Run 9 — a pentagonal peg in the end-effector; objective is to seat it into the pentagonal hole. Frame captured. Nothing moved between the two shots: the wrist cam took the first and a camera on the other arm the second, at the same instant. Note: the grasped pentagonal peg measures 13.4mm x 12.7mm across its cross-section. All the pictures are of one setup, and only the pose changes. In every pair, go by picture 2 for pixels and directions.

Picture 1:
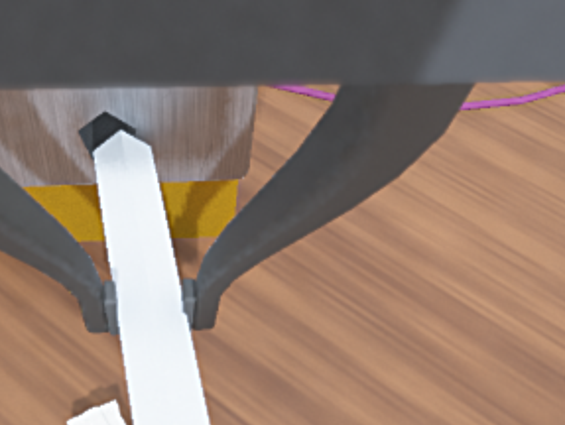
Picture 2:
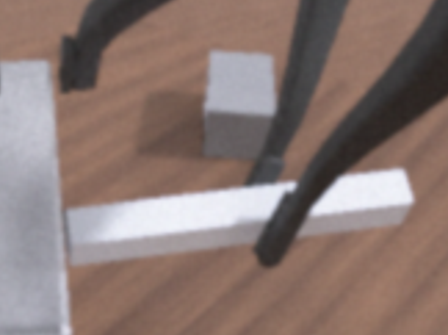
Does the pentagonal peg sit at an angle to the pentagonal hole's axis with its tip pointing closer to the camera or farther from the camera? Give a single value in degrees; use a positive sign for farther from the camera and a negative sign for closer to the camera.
-4
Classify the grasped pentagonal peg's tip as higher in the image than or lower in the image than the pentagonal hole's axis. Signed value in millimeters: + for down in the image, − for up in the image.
0.8
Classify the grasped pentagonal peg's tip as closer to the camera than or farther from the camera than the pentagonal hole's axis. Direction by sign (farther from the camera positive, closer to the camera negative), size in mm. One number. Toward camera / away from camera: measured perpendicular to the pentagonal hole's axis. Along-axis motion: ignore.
4.4
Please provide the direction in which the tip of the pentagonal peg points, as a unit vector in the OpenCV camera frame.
[-0.99, 0.12, -0.10]
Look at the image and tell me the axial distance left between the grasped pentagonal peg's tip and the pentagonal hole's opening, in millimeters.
2.4

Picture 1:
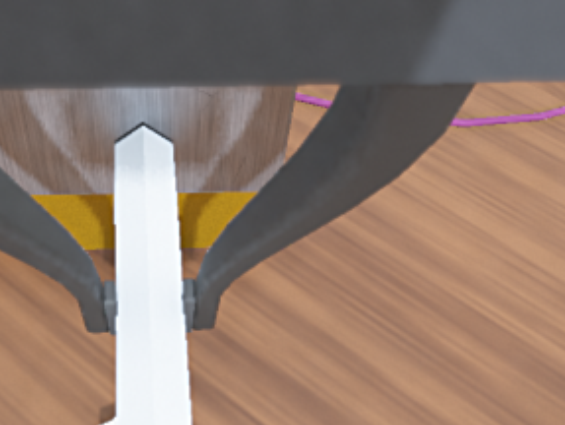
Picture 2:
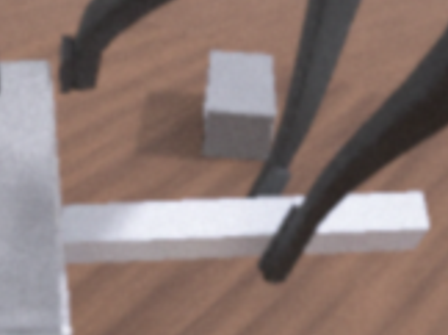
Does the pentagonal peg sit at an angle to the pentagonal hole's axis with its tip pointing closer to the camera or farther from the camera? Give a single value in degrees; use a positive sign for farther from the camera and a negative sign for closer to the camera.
0
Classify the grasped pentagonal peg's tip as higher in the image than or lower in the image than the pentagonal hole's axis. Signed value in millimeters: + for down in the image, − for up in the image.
0.0
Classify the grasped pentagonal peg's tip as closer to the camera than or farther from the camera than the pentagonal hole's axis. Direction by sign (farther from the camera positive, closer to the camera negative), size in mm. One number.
0.1
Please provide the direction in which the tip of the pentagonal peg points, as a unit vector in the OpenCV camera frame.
[-1.00, 0.04, -0.04]
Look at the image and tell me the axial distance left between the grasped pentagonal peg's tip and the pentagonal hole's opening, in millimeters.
1.1

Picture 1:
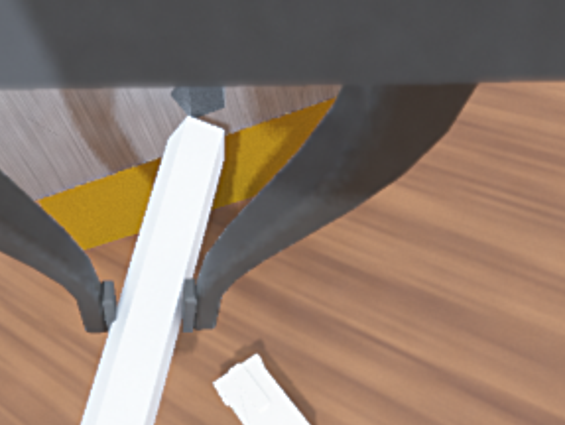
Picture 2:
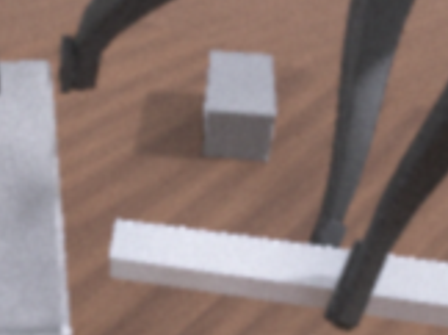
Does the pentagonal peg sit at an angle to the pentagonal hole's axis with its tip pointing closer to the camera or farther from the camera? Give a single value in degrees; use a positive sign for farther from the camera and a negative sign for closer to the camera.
13
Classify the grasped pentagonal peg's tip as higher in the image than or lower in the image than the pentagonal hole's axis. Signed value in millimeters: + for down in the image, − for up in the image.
3.5
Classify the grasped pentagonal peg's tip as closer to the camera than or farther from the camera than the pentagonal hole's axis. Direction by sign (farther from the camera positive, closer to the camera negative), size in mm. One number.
-0.1
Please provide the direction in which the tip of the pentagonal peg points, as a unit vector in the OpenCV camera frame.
[-0.97, -0.14, 0.19]
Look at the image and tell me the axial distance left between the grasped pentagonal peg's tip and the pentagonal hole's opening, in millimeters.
12.9

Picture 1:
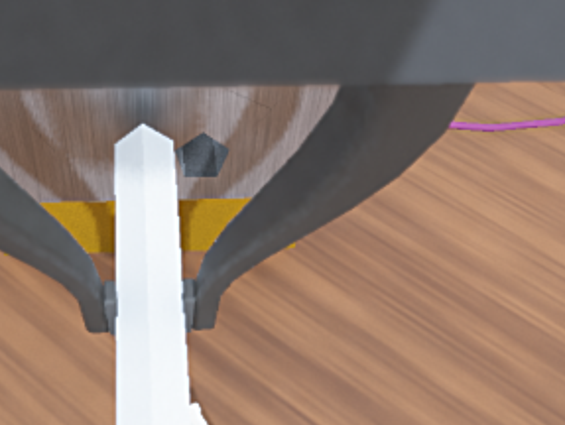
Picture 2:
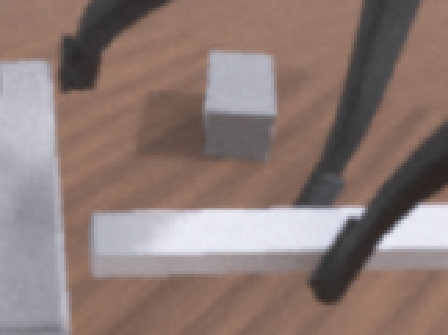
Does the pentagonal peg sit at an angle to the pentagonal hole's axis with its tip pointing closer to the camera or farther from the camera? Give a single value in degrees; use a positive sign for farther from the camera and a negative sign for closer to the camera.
0
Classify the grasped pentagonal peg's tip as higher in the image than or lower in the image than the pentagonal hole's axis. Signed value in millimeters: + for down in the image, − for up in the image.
2.3
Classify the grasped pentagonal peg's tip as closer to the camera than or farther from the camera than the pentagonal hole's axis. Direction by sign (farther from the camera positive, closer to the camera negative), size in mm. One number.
-15.9
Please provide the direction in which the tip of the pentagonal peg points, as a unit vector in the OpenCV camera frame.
[-1.00, 0.02, -0.04]
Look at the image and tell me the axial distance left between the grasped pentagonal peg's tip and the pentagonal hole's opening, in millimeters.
6.8

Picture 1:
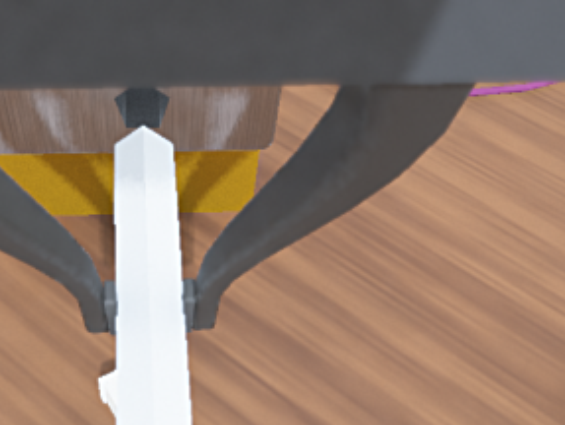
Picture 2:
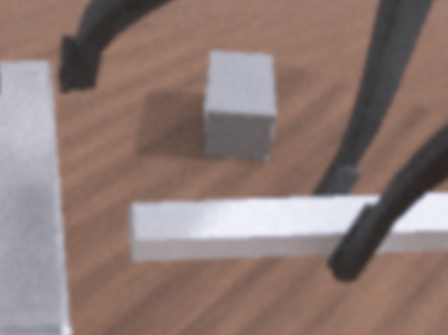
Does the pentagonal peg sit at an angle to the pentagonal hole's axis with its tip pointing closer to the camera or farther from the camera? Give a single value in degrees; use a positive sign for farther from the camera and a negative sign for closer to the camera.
0
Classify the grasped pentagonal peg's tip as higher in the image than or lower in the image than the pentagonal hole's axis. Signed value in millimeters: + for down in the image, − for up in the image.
0.0
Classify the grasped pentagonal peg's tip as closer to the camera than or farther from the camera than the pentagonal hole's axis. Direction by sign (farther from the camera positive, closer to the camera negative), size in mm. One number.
0.0
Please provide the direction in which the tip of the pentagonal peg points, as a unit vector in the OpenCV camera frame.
[-1.00, 0.03, -0.03]
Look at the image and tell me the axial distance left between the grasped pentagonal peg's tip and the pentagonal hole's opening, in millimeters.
16.7

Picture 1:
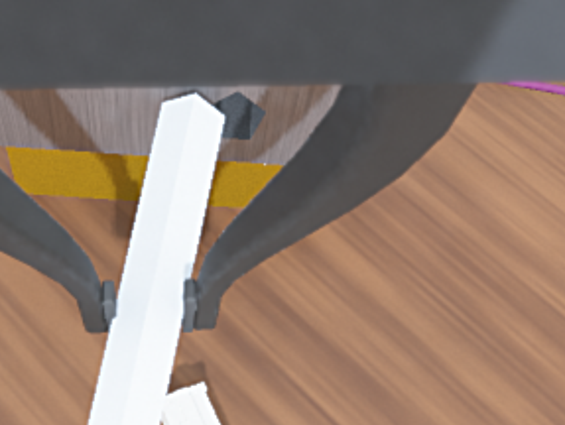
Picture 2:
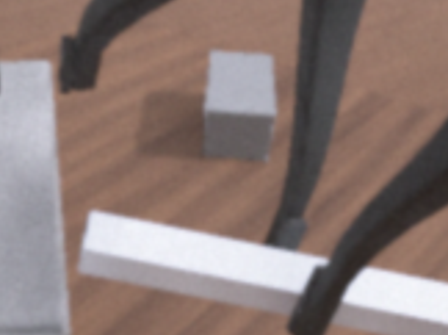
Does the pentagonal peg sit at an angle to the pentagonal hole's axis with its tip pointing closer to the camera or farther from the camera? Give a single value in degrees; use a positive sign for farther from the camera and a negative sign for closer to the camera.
0
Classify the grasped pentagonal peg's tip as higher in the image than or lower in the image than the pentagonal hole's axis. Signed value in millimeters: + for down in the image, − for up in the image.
1.7
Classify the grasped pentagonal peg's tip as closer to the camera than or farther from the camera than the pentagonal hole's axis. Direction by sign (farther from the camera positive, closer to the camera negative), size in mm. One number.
-10.4
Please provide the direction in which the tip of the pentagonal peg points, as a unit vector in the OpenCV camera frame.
[-0.98, -0.20, -0.03]
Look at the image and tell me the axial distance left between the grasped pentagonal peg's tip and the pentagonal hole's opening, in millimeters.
5.5
